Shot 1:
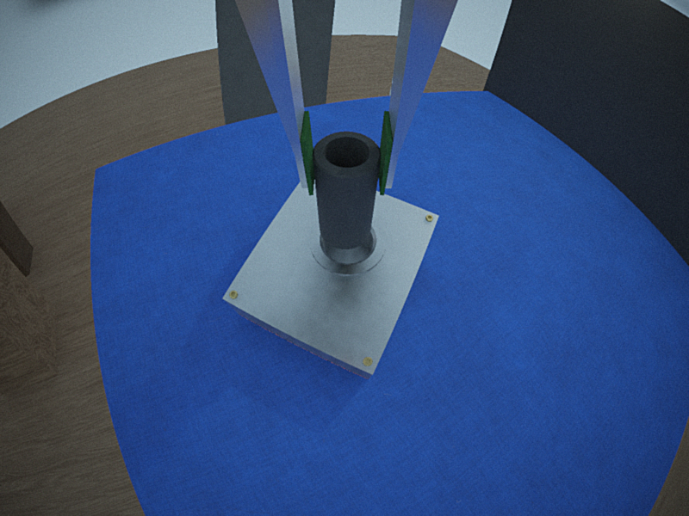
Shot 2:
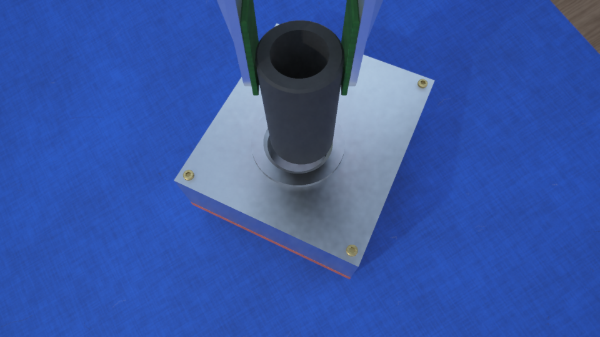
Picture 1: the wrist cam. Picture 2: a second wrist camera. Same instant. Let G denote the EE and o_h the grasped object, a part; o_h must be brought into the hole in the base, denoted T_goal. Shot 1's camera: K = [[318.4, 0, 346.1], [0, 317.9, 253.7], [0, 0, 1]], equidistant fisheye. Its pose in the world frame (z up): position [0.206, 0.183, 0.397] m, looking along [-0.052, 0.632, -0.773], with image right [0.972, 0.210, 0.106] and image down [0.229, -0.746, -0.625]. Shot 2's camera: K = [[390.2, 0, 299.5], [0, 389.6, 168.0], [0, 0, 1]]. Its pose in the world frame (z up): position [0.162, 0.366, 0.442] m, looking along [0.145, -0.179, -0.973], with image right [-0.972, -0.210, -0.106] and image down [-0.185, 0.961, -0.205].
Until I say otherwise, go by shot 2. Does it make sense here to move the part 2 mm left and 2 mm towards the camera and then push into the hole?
Not yet. That move goes the wrong way. Shift the part 2 mm left and 2 mm away from the camera. Then push it straight in.

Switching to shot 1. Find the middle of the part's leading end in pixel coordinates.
[345, 227]

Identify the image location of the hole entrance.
[348, 239]

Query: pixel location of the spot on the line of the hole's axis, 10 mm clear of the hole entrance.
[348, 230]

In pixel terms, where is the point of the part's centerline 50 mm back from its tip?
[346, 169]

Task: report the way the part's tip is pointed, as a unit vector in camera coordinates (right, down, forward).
[-0.02, 0.48, 0.88]

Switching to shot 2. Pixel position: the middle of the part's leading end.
[301, 135]

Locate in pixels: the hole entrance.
[298, 141]

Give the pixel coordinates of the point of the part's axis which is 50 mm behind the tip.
[300, 73]

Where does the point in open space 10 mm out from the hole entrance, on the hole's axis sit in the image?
[297, 132]

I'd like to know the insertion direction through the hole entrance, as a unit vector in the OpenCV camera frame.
[0.01, 0.41, 0.91]

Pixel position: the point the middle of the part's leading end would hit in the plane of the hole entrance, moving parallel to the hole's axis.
[301, 145]

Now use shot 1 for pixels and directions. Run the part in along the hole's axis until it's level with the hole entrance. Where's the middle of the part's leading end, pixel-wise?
[345, 236]

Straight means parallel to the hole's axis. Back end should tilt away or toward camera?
toward

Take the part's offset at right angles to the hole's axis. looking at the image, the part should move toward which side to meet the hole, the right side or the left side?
the right side

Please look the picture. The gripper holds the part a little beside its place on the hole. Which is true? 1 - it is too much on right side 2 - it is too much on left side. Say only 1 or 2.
2

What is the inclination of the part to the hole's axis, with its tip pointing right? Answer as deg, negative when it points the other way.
0
